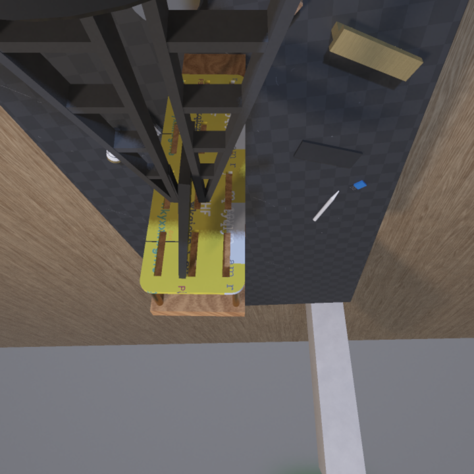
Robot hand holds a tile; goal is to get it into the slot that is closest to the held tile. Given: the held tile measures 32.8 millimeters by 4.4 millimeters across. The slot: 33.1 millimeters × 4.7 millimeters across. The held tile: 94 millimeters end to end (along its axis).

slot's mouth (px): [193, 252]
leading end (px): [184, 254]
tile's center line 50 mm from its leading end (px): [185, 210]
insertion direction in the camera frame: [0.00, 0.48, 0.88]
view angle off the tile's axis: 25°
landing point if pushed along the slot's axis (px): [185, 258]
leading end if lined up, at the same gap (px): [192, 248]
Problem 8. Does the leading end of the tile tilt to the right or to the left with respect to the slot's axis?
left
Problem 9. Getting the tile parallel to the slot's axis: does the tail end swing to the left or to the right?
left
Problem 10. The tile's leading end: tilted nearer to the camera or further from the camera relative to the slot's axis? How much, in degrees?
further, 2°
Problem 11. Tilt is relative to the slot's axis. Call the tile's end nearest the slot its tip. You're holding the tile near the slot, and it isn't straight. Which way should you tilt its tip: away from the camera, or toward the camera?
toward
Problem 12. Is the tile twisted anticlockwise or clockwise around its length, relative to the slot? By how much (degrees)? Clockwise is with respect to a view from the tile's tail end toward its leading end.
anticlockwise, 1°
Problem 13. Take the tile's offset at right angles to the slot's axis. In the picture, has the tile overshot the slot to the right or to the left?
It has overshot to the left.
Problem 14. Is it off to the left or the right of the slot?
left
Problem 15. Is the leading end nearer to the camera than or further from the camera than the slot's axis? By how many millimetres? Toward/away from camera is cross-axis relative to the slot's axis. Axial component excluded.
nearer, 2 mm
